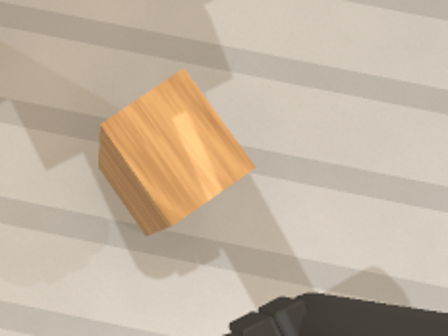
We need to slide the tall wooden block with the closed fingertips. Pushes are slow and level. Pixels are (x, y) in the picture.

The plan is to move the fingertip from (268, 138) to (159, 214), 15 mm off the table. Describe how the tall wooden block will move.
It slides, and turns clockwise by about 75° (seen from above).
